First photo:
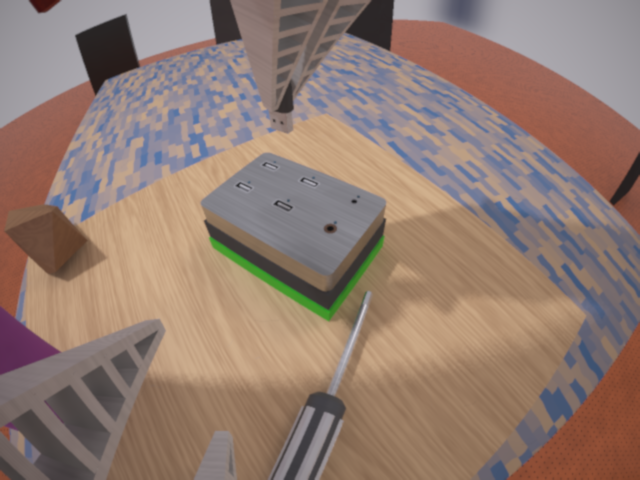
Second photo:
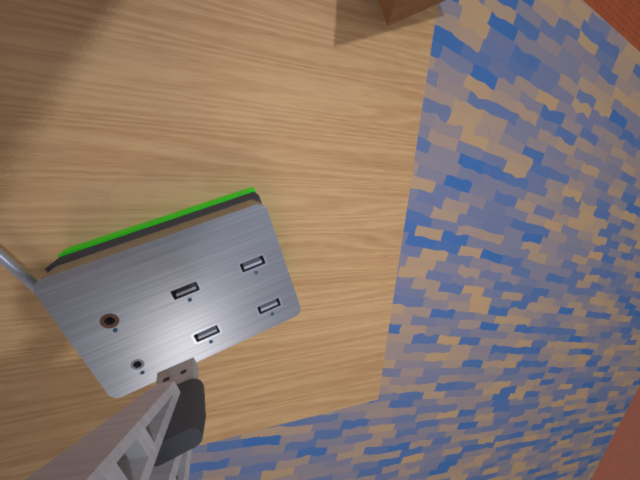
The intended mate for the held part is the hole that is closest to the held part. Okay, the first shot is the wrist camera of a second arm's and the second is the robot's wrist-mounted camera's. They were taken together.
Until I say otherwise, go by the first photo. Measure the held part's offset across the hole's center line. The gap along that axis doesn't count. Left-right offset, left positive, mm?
-4.7 mm
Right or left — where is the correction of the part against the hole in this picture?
Left
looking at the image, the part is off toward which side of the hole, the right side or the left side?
the right side
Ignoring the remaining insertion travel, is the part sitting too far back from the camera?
Yes.
